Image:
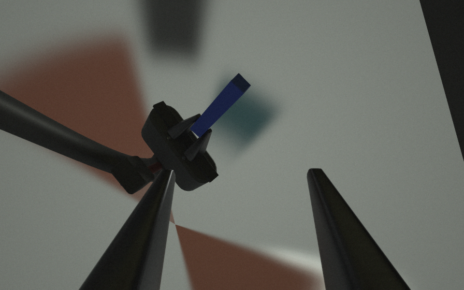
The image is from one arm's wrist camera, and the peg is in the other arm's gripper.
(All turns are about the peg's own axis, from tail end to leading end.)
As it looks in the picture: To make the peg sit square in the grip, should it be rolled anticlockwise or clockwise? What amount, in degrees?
Clockwise, 13 deg

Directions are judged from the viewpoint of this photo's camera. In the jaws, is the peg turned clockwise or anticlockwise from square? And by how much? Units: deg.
Anticlockwise, 13 deg

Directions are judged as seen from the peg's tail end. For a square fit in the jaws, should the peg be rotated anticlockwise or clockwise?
Anticlockwise
